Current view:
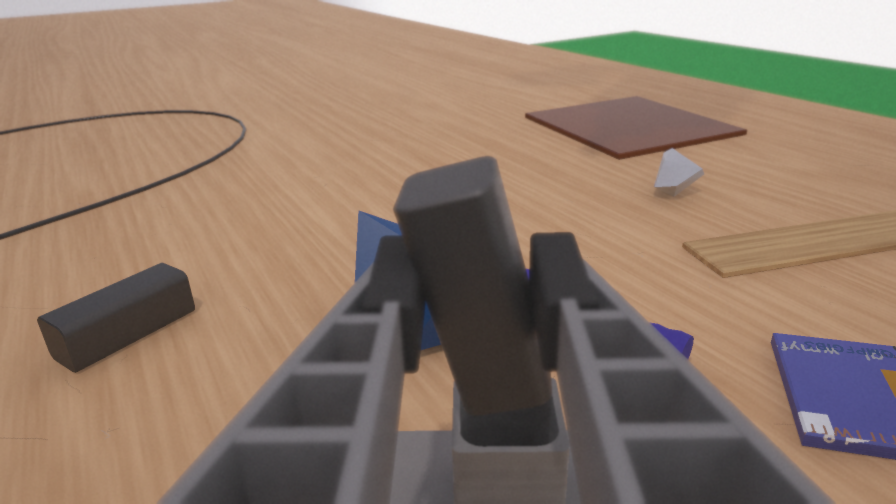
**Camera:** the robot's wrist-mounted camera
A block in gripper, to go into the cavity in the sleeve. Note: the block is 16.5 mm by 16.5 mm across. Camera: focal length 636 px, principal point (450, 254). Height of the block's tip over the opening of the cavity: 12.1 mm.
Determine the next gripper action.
Tilt the block's upper end 14 degrees right, pivoting on its lower end. Roll it 4 degrees counterclockwise, as seen from its upper end. Move the block 5.7 mm away from the camera. Then push it straight in.
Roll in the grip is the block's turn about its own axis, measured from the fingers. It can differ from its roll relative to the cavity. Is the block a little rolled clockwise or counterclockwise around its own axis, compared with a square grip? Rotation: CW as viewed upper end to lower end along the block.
Clockwise
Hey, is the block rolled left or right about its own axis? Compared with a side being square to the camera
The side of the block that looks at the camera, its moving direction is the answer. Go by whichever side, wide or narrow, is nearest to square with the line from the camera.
Left
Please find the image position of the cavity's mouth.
(507, 411)
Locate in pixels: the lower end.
(508, 382)
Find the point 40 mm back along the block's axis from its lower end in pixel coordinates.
(449, 194)
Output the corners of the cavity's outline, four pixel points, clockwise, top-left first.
(459, 382), (549, 381), (562, 446), (459, 447)
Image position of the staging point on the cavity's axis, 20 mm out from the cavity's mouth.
(508, 331)
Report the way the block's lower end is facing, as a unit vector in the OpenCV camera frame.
[0.28, 0.86, 0.43]
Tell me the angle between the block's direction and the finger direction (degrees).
90 degrees
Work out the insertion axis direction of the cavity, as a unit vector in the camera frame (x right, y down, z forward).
[0.03, 0.89, 0.45]
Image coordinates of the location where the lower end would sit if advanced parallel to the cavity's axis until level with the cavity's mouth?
(507, 431)
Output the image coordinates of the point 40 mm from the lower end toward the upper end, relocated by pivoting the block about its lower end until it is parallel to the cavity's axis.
(510, 185)
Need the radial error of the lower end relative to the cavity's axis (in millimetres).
5.7 mm
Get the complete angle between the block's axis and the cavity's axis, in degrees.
14 degrees
